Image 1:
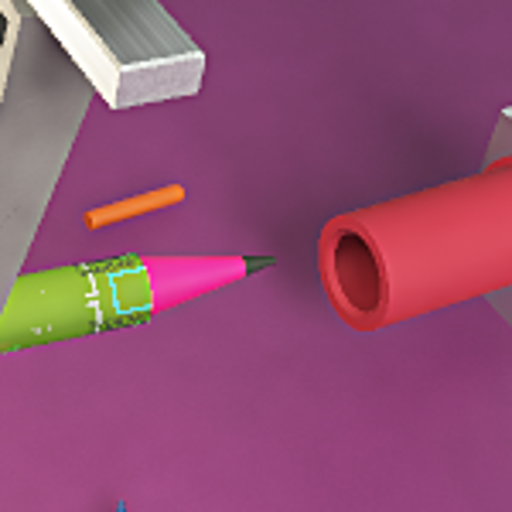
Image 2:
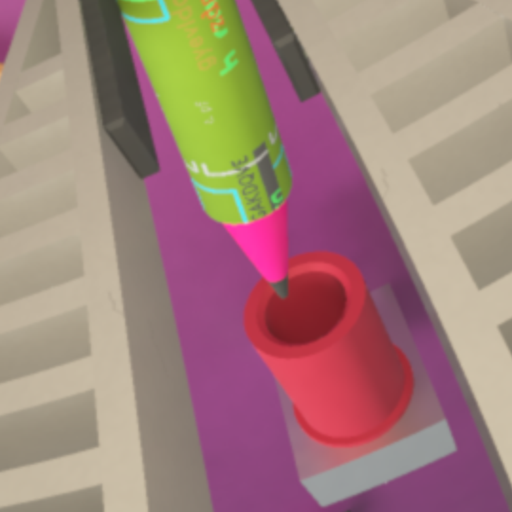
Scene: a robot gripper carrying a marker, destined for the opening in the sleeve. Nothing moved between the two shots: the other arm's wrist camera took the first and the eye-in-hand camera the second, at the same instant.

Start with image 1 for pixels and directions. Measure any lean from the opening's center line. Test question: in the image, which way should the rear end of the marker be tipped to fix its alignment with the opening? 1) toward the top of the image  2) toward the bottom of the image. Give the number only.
2

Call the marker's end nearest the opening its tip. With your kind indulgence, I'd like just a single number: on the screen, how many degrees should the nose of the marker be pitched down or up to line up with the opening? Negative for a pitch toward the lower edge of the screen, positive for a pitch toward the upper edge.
+5°

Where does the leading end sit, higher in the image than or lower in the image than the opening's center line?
Higher

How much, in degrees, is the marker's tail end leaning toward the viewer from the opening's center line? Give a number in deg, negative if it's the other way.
-5

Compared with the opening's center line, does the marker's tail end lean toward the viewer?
No

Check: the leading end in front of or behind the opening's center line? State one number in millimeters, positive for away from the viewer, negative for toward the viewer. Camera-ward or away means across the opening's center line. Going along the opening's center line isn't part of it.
-10.2

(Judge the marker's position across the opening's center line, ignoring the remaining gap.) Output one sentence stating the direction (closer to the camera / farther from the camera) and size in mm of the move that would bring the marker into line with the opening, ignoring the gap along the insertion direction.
Move it 10.2 mm farther from the camera.
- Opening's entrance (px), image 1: [352, 274]
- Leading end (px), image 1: [274, 259]
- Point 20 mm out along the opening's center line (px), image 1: [276, 298]
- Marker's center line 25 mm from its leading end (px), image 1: [165, 282]
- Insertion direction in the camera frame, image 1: [0.92, -0.30, 0.26]
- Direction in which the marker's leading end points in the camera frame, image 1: [0.96, -0.22, 0.18]
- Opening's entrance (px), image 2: [303, 303]
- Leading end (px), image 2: [283, 295]
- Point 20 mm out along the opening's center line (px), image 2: [275, 253]
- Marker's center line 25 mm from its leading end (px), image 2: [254, 210]
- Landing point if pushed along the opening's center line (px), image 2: [317, 351]
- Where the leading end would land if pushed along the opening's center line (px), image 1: [366, 231]
